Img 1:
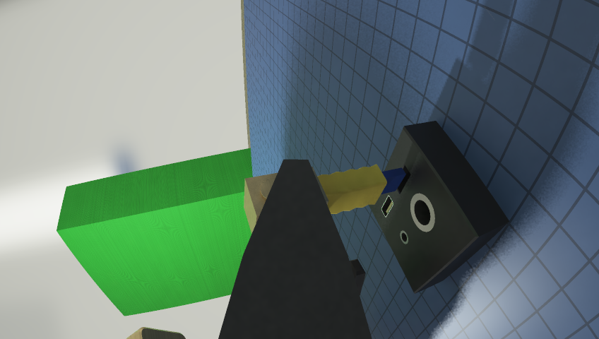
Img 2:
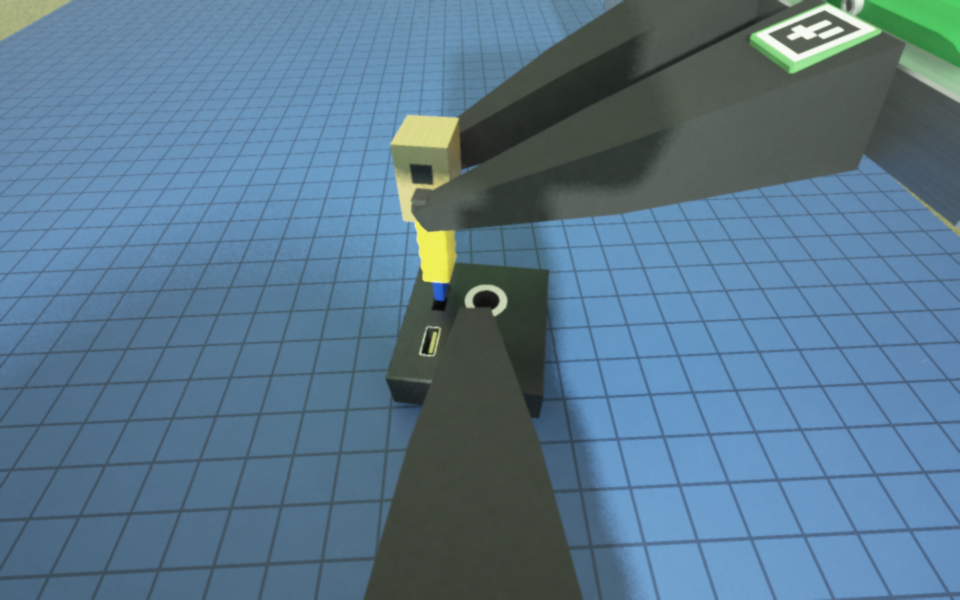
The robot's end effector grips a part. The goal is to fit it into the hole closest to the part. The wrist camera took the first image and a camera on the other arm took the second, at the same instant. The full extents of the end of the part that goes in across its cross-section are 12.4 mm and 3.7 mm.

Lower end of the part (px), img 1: [399, 179]
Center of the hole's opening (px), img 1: [401, 179]
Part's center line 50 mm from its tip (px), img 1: [294, 202]
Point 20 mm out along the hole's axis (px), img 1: [364, 189]
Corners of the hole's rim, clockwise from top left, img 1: [404, 165], [410, 174], [399, 193], [394, 184]
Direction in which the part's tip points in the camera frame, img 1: [0.93, -0.16, 0.33]
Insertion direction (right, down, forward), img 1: [0.94, -0.20, 0.28]
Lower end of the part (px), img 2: [442, 289]
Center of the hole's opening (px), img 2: [441, 296]
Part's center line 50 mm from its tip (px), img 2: [431, 183]
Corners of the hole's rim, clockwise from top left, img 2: [438, 283], [450, 284], [444, 310], [431, 309]
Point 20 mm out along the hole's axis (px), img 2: [436, 262]
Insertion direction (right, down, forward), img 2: [0.02, 0.64, 0.77]
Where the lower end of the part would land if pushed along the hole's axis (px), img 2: [443, 293]
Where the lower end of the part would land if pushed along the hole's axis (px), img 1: [403, 178]

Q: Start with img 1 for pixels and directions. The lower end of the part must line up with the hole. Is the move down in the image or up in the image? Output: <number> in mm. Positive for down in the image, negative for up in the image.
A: 0.4

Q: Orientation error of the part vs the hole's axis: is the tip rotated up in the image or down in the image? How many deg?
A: Down, 1°

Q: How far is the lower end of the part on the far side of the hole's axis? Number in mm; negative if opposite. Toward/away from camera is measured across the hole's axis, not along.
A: -1.5

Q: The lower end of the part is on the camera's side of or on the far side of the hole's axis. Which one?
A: Camera's side

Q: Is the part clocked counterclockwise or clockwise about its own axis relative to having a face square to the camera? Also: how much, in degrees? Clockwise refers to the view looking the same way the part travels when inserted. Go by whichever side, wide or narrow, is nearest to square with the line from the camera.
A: Counterclockwise, 31°

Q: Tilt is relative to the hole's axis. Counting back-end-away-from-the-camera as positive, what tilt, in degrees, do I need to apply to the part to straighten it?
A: 3 degrees

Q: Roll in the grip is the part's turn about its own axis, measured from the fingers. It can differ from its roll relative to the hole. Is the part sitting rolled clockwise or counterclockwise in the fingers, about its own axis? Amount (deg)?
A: Clockwise, 15°

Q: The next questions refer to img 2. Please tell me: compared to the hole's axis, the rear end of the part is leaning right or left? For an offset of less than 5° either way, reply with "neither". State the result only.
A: neither
